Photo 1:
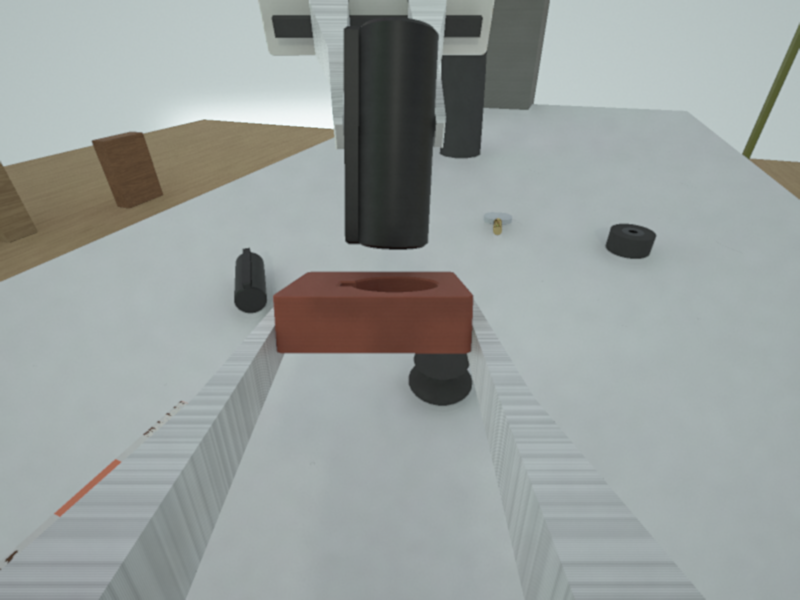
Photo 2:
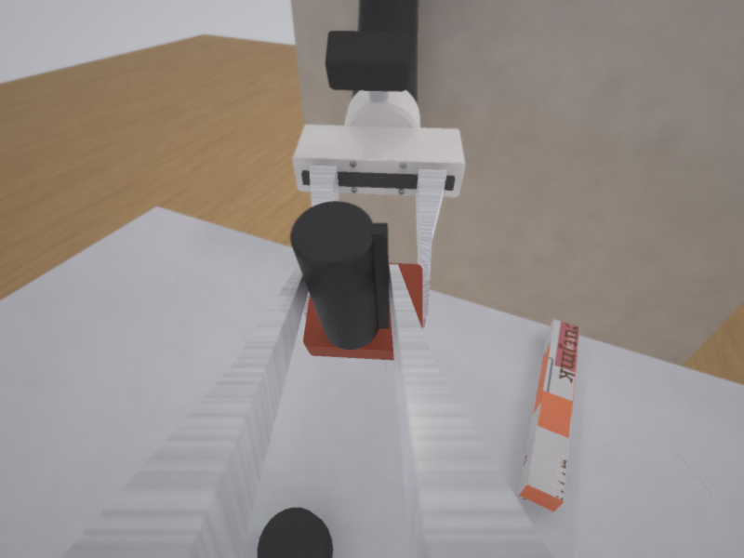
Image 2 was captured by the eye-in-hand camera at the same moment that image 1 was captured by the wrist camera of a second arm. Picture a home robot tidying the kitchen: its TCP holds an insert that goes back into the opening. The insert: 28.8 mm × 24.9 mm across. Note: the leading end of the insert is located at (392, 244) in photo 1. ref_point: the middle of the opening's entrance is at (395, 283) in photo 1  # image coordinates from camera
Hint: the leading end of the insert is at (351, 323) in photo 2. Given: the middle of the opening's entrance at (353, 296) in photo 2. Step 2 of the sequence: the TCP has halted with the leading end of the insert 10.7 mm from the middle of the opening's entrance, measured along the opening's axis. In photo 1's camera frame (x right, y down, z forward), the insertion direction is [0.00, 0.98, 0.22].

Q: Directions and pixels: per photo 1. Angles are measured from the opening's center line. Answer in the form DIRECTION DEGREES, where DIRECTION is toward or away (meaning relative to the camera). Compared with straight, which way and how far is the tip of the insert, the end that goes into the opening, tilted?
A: away 4
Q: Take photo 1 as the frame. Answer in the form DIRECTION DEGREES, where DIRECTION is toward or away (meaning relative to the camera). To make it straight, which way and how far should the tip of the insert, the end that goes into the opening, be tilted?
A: toward 4
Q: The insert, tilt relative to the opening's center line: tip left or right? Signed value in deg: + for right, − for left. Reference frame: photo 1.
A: -2
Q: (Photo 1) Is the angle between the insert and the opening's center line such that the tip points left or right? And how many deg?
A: 2° left
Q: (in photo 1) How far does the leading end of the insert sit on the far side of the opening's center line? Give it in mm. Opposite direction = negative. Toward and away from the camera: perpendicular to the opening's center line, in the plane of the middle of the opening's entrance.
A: 18
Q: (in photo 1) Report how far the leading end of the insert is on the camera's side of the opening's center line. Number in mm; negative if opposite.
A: -18
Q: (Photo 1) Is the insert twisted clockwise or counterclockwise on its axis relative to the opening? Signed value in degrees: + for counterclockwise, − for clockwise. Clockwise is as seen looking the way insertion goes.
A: 3
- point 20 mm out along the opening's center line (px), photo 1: (394, 218)
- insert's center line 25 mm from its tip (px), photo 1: (394, 169)
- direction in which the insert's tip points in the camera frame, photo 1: [-0.03, 0.96, 0.29]
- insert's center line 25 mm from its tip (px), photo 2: (345, 296)
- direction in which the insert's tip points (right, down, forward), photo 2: [0.04, 0.52, 0.85]
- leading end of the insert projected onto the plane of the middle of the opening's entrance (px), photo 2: (353, 331)
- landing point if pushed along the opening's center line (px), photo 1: (392, 274)
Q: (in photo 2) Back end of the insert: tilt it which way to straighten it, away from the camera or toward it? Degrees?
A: Toward the camera, 4°
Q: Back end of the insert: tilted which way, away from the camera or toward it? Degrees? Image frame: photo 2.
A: Away from the camera, 4°
